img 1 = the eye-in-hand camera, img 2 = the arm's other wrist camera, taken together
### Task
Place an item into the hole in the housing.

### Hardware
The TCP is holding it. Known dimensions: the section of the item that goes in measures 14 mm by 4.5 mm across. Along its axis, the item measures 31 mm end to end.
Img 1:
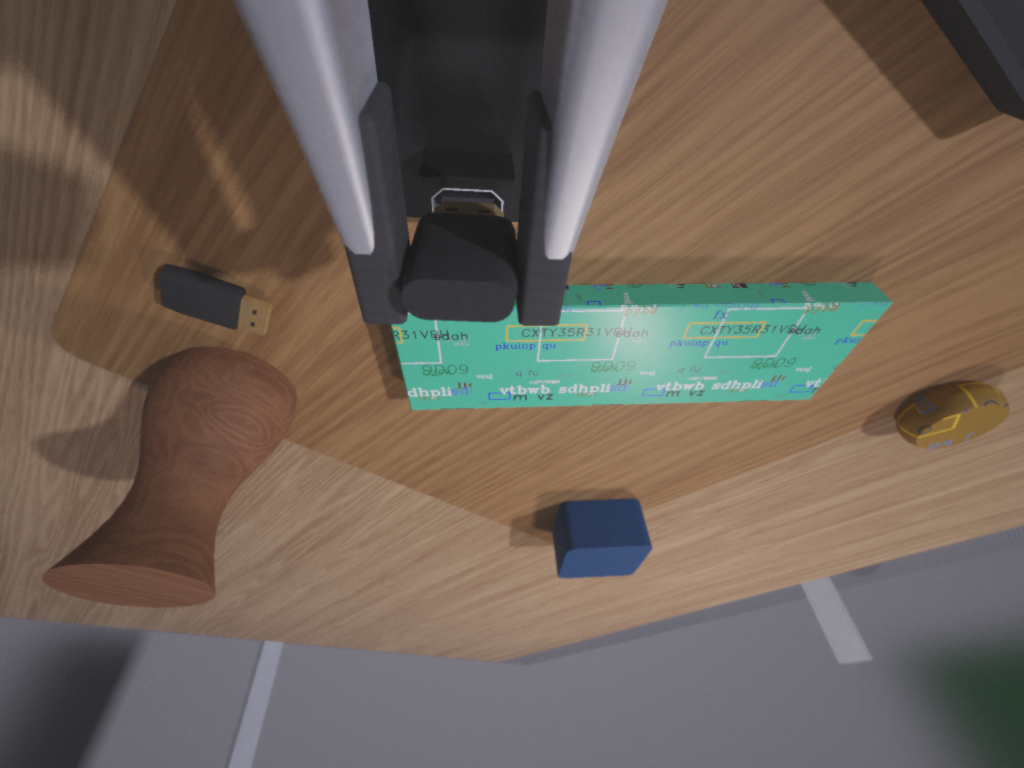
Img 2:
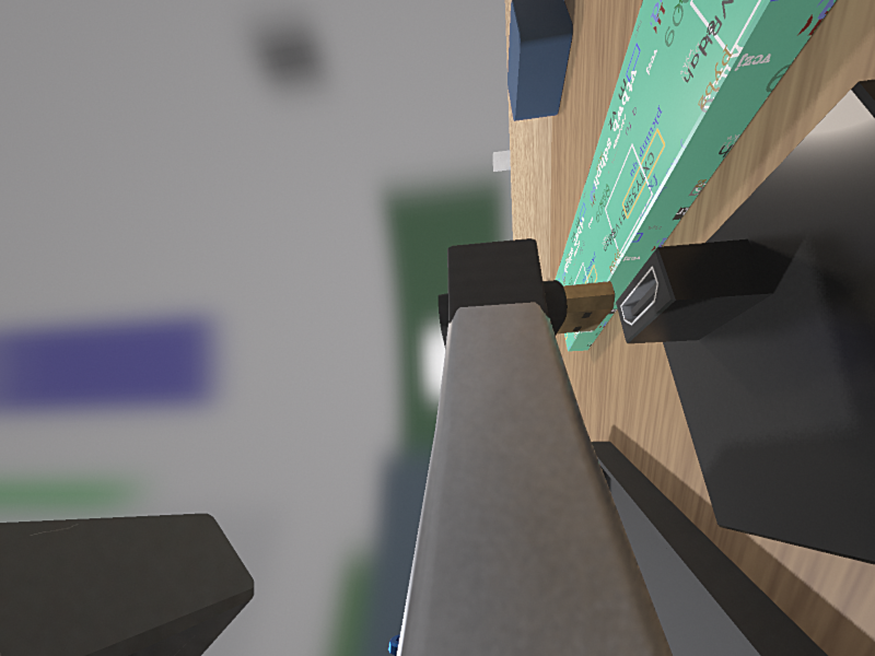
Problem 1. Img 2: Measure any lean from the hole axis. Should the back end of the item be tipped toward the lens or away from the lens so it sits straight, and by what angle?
Away from the lens, 3.4°
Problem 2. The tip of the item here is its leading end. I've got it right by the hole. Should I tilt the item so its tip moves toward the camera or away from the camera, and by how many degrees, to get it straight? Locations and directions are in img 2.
Tip toward the camera, 3.4°
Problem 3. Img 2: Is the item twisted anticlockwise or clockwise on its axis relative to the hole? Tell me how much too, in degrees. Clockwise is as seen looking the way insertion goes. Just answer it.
0.7° anticlockwise
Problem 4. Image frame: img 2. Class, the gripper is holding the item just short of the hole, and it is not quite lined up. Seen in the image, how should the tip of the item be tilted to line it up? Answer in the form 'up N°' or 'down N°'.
down 1.7°
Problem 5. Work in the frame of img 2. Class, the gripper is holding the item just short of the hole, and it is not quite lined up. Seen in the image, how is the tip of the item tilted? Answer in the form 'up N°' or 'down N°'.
up 1.7°
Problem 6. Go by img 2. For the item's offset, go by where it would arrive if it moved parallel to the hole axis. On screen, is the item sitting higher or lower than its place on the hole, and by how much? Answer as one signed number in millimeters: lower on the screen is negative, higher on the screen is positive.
-1.3 mm
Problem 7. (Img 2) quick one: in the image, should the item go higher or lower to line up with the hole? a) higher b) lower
a
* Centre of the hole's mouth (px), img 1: (467, 202)
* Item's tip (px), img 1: (469, 212)
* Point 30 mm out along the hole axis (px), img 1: (465, 285)
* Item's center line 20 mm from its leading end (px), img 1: (463, 263)
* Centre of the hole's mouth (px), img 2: (638, 300)
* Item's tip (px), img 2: (601, 309)
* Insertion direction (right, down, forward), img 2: [0.99, -0.06, -0.13]
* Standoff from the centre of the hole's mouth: 7.0 mm
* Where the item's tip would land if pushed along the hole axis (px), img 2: (639, 307)
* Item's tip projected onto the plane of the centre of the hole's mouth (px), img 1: (469, 197)
